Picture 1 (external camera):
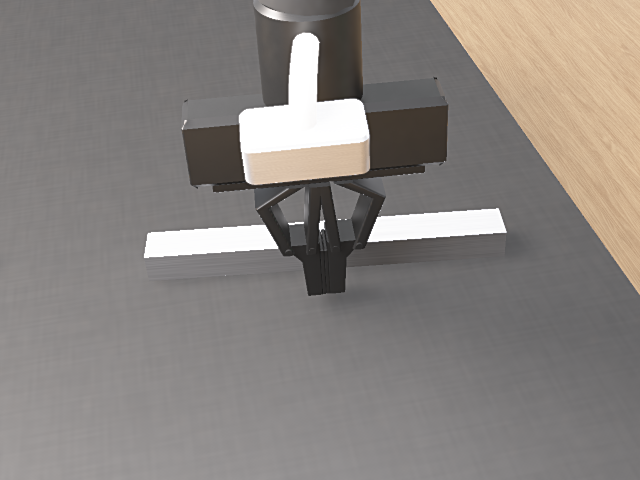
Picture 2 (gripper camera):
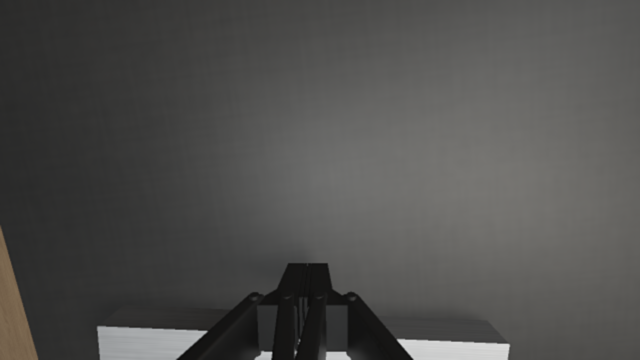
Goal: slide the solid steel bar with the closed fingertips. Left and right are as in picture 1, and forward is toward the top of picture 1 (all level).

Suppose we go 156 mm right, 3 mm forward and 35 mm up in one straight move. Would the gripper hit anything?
No.
